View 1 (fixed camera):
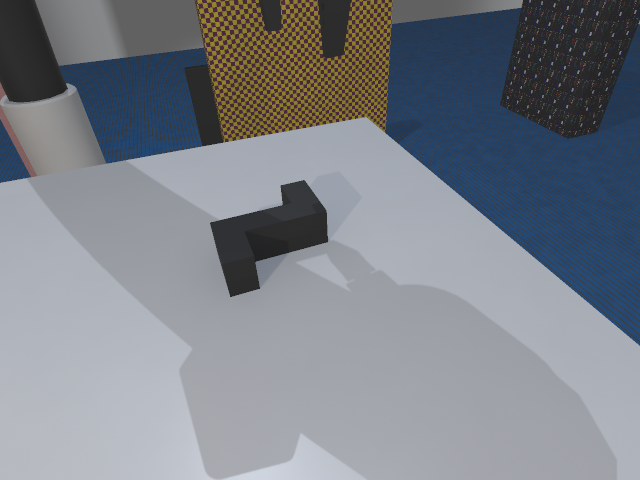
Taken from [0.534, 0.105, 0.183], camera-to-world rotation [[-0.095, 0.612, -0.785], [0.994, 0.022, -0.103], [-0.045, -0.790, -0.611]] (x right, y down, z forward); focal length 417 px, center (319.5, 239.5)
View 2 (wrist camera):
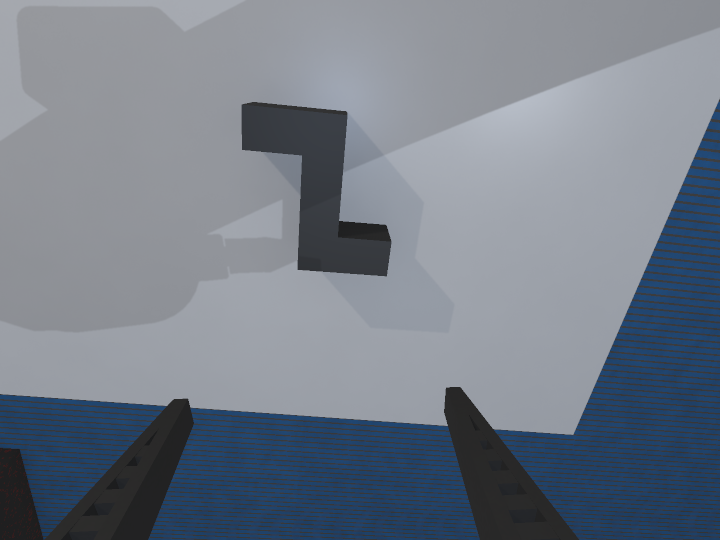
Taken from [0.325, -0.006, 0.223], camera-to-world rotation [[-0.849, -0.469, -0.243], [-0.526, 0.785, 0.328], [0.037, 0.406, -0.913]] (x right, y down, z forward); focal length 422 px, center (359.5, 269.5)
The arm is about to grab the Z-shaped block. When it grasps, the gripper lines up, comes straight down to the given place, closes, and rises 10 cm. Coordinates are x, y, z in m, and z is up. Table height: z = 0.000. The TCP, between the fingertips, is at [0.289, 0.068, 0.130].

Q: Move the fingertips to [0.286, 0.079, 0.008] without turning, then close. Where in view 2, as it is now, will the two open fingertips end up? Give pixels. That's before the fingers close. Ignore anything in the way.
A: [260, 267] and [388, 263]

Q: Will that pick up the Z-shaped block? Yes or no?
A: No
